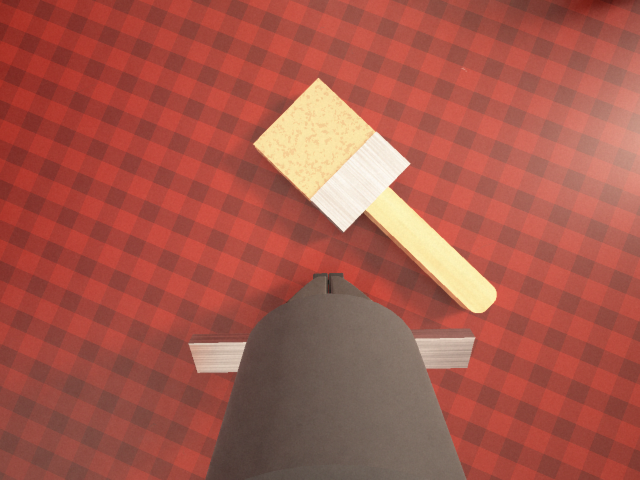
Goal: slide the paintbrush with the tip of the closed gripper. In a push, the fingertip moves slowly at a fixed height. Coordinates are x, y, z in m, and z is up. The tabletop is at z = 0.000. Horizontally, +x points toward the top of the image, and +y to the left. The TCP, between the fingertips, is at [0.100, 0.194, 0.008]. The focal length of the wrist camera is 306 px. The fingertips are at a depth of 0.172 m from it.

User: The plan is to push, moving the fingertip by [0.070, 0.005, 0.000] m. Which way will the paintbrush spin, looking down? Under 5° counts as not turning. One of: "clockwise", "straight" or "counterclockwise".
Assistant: clockwise
